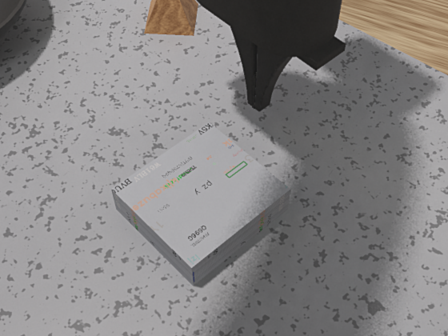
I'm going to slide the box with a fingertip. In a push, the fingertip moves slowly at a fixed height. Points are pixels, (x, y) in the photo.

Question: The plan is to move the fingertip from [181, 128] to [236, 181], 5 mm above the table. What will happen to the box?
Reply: It slides, and turns clockwise by about 35° (seen from above).
